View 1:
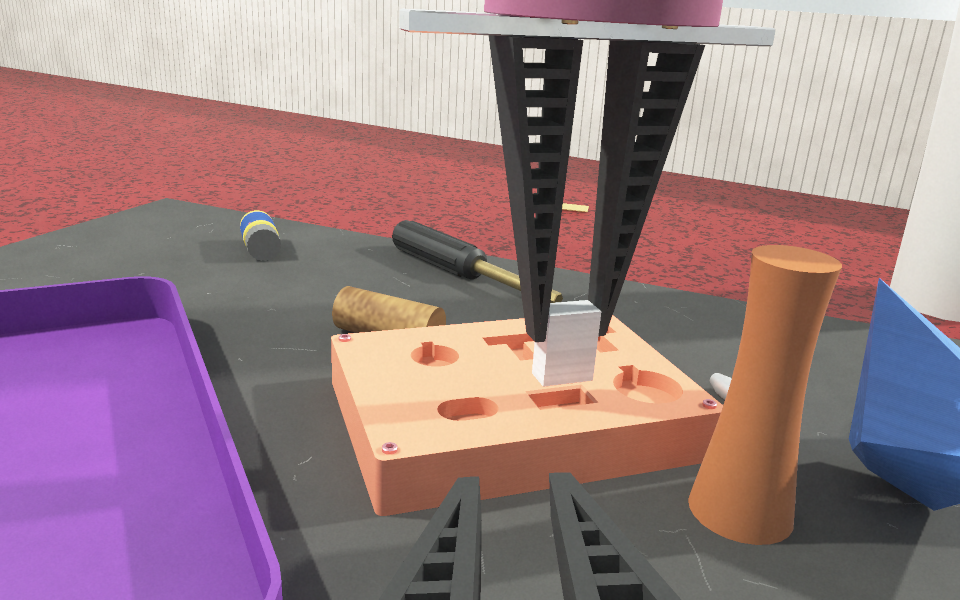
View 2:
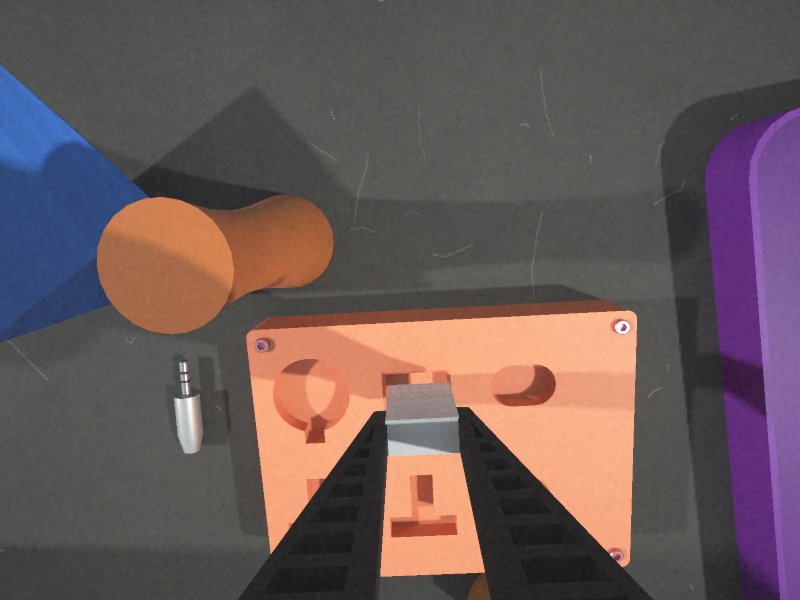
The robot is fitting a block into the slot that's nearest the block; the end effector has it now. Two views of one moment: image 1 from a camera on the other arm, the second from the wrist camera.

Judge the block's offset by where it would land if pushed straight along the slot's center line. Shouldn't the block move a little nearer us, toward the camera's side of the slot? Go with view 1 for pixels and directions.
No
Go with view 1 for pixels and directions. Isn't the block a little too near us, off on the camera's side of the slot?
Yes
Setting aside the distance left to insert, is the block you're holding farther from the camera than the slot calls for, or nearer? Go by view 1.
Nearer
